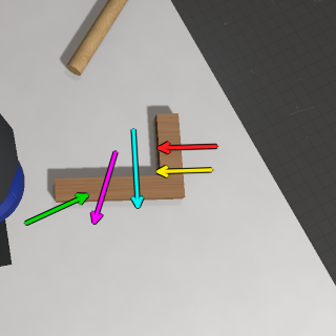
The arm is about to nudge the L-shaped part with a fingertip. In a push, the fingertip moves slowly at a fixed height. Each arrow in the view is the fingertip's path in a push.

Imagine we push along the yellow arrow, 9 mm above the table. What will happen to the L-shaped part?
It slides along with almost no turn.

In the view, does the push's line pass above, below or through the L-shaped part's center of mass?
Through it

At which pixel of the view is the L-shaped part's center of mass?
[135, 174]

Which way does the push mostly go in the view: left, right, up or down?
left
